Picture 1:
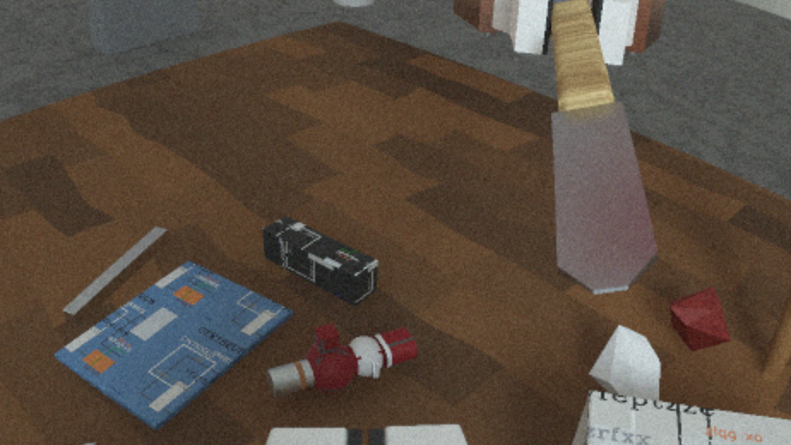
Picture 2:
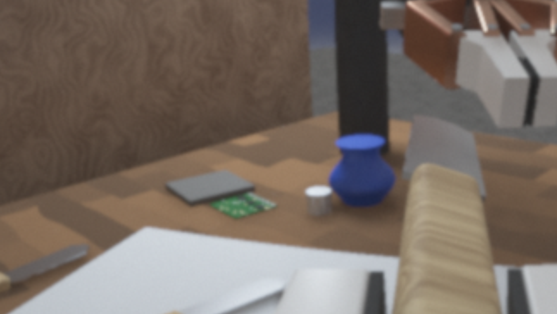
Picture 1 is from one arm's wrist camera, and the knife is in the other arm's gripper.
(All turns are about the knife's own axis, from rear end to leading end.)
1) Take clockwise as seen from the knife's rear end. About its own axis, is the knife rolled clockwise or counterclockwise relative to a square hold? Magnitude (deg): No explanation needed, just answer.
19 degrees clockwise
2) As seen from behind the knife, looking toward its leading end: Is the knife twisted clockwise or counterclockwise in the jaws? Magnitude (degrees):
19 degrees clockwise
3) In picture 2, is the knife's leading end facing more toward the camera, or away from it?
away
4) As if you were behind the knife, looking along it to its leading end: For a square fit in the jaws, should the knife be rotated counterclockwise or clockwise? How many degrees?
19 degrees counterclockwise
